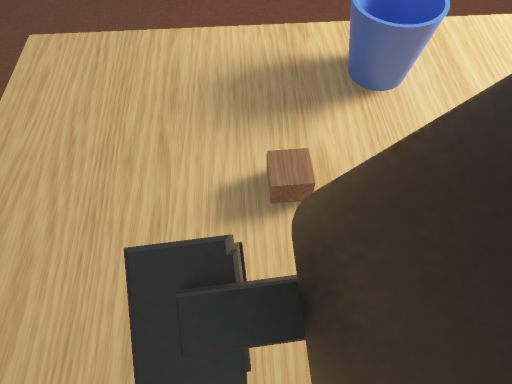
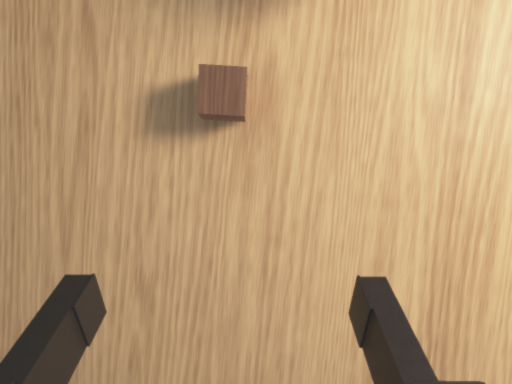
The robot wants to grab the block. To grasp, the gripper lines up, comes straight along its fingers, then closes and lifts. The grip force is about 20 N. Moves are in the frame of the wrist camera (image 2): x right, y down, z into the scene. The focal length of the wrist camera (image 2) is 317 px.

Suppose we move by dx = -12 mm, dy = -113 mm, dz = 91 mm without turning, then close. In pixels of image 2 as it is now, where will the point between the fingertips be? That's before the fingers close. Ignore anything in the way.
[222, 93]

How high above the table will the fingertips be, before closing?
10 mm

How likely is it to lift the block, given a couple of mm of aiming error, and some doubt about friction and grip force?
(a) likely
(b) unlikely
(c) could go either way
a
